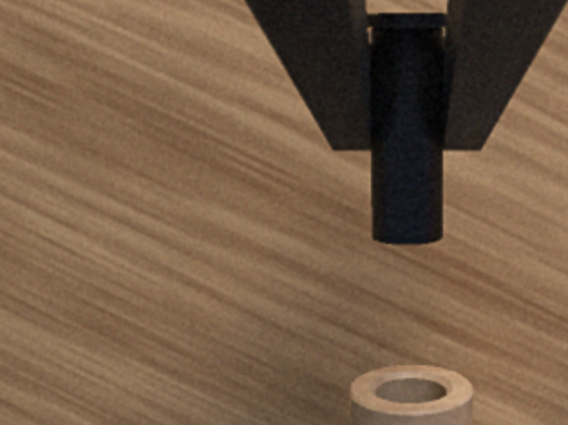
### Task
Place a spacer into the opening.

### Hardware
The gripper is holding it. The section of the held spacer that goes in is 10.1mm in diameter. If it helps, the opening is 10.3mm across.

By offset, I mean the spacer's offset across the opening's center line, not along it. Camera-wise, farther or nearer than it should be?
Farther
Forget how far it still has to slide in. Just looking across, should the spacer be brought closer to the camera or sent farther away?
closer
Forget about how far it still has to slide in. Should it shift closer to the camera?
Yes
